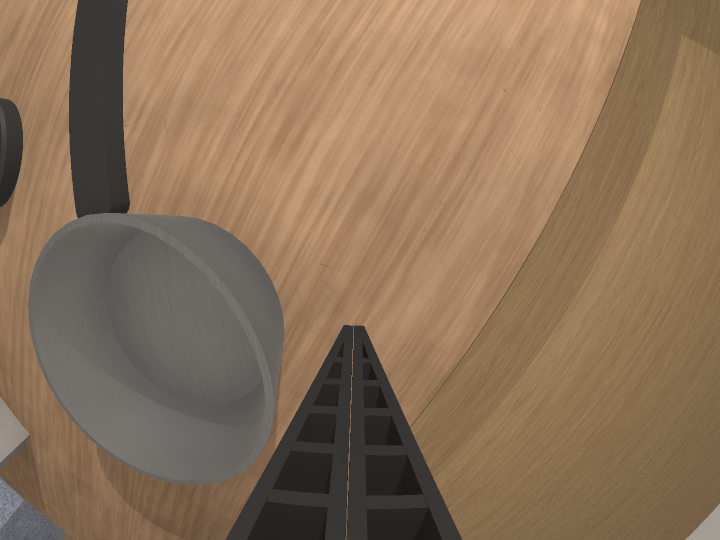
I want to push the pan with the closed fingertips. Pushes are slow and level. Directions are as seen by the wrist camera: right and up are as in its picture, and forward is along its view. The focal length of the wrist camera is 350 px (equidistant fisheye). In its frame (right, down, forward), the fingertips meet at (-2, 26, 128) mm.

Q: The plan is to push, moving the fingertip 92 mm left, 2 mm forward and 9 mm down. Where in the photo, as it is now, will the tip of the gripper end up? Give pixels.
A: (144, 350)

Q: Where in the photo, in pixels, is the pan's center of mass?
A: (162, 325)

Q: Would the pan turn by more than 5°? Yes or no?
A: No

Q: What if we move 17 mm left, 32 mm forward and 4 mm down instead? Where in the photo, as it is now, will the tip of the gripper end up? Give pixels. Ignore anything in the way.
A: (317, 335)

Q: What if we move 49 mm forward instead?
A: (355, 321)

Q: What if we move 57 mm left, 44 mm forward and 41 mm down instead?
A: (248, 395)

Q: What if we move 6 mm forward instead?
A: (353, 337)

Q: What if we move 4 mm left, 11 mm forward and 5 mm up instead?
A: (342, 322)

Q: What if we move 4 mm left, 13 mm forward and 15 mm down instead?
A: (343, 368)
